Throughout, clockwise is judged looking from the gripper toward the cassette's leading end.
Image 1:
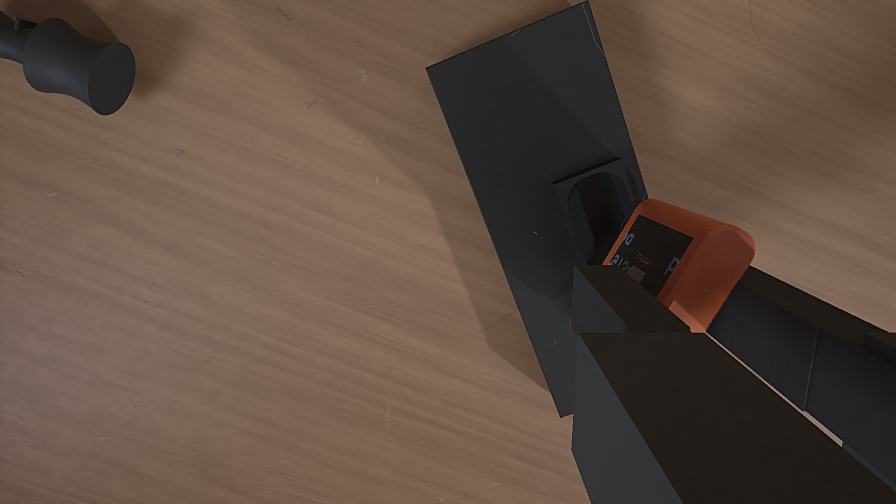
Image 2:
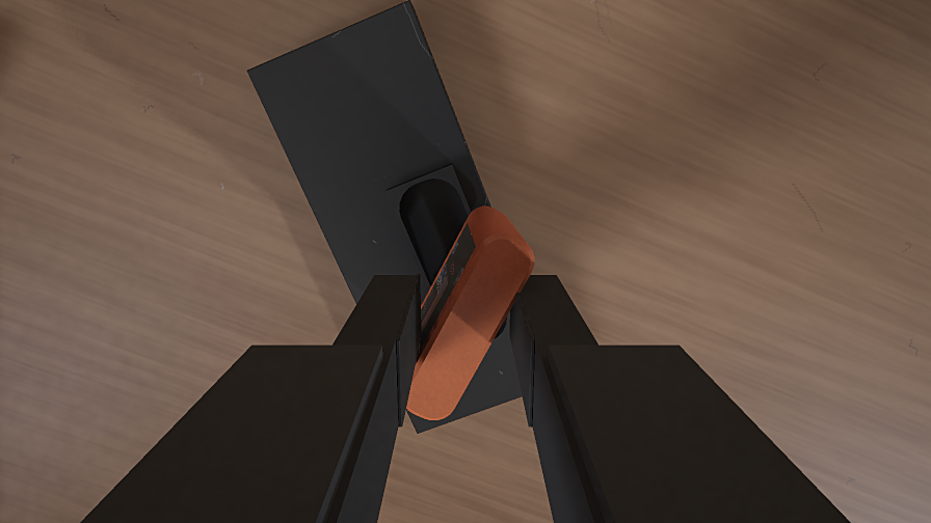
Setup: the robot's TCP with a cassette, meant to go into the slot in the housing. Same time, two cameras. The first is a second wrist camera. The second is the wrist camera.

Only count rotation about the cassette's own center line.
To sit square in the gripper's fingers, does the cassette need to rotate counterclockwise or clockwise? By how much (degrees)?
28° counterclockwise
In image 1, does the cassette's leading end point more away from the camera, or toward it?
Away
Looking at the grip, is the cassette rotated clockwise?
Yes
